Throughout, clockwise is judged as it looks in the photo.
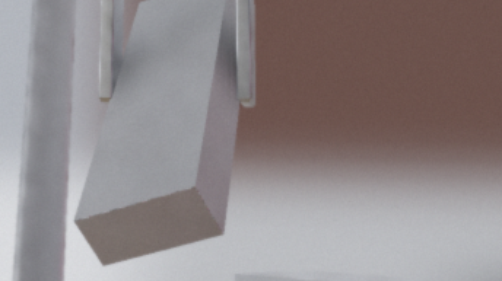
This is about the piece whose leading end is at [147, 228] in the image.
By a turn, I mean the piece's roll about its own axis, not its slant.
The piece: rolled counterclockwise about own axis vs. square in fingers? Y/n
Yes
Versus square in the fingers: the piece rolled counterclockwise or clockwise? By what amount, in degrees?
Counterclockwise, 21°
